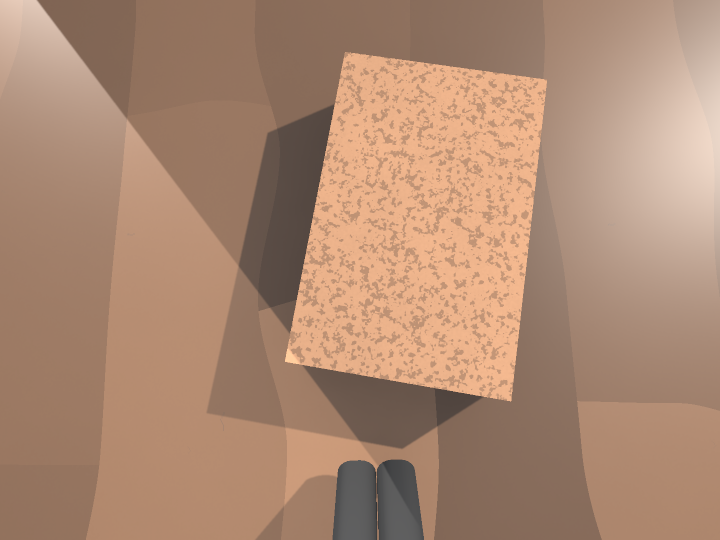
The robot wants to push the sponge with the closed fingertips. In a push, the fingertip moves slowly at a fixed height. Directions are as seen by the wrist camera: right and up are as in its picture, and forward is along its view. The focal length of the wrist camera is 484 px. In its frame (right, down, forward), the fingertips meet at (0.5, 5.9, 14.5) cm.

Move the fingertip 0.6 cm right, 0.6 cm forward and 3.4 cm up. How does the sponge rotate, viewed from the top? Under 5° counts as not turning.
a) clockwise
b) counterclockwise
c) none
c

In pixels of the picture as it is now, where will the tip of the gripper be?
(395, 350)

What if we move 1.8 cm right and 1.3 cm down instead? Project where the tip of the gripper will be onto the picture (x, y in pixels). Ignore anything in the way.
(437, 511)

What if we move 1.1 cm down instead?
(376, 505)

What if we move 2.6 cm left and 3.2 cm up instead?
(290, 362)

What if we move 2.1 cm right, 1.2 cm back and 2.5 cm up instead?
(452, 394)
